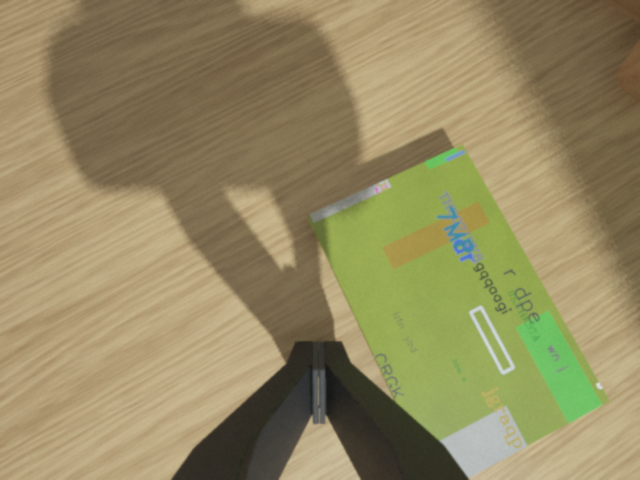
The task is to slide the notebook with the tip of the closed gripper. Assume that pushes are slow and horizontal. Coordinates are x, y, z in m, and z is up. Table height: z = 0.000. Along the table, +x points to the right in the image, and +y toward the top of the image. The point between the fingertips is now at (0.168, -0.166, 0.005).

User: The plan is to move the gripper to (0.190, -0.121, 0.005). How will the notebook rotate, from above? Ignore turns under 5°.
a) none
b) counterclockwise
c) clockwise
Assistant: c
